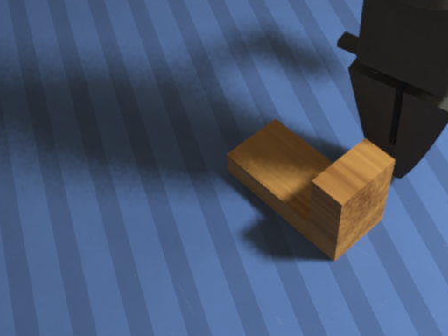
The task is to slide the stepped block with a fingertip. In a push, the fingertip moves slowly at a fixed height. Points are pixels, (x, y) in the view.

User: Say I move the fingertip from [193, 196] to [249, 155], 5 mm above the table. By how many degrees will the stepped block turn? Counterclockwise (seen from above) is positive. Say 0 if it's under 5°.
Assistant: -23
